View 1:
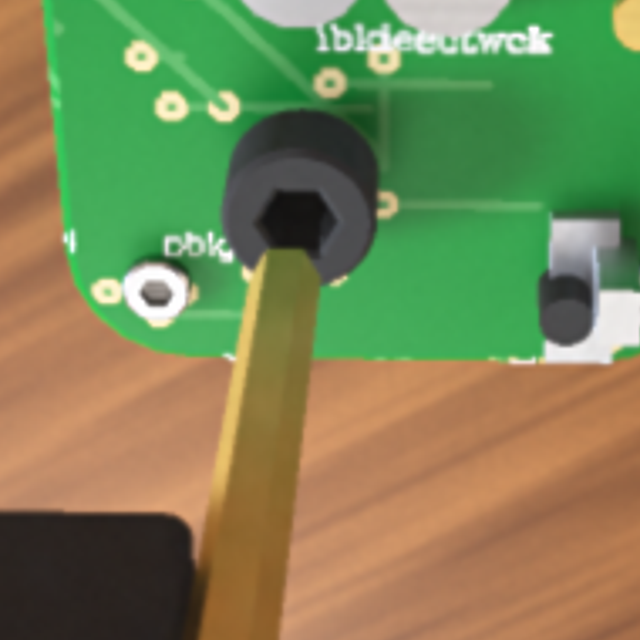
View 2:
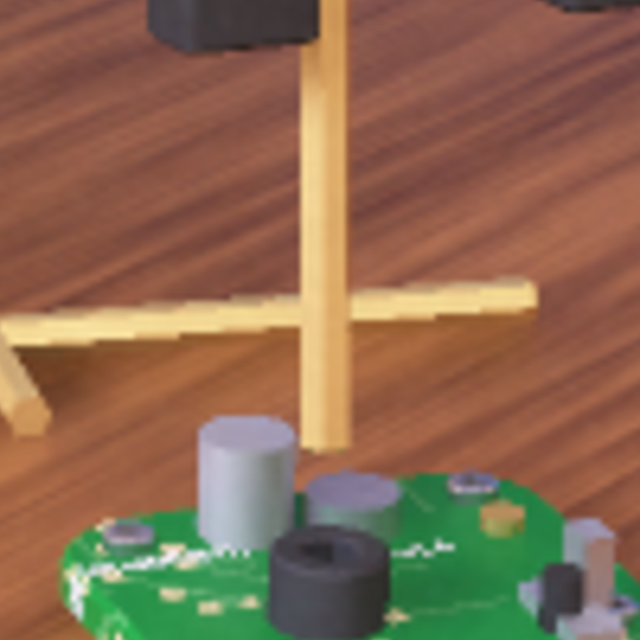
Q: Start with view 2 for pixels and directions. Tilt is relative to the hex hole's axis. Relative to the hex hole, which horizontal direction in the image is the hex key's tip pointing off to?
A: Right

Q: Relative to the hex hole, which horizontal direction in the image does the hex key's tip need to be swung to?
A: Left

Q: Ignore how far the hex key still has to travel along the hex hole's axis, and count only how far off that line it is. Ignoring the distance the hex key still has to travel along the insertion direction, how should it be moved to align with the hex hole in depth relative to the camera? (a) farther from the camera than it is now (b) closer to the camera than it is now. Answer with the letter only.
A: b

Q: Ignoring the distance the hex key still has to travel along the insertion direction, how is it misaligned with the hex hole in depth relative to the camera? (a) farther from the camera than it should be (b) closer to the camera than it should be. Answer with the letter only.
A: a

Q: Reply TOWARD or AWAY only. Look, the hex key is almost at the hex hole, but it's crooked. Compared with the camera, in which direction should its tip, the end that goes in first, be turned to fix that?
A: AWAY
